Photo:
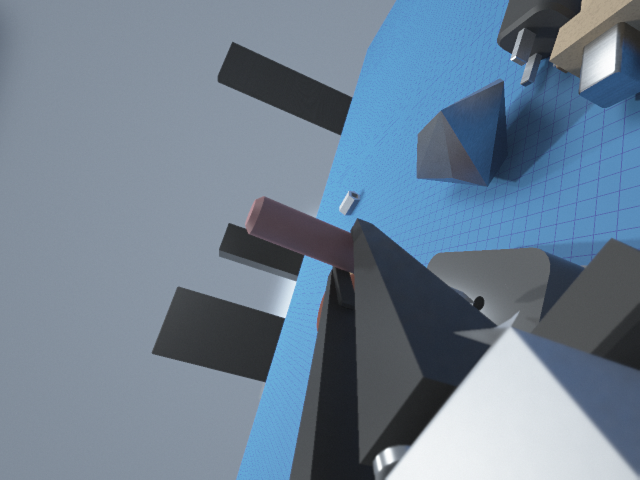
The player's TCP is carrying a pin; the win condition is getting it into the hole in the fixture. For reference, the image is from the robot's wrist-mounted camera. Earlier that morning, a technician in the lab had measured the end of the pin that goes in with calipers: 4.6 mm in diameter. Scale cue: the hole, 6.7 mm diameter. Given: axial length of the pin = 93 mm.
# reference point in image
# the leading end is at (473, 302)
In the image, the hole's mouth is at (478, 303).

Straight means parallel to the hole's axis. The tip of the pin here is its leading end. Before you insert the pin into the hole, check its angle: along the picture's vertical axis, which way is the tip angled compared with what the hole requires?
Down

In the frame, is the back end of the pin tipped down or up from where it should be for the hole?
up

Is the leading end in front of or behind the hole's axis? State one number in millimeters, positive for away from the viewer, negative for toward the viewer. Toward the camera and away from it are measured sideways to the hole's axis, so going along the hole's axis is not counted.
-10.2

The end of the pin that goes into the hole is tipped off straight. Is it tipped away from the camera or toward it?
away
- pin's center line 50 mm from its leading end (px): (366, 259)
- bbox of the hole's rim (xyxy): [473, 296, 484, 311]
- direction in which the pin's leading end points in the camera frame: [0.89, 0.36, 0.30]
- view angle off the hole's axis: 51°
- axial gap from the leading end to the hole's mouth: 10.5 mm
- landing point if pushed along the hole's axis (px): (495, 310)
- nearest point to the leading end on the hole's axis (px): (458, 296)
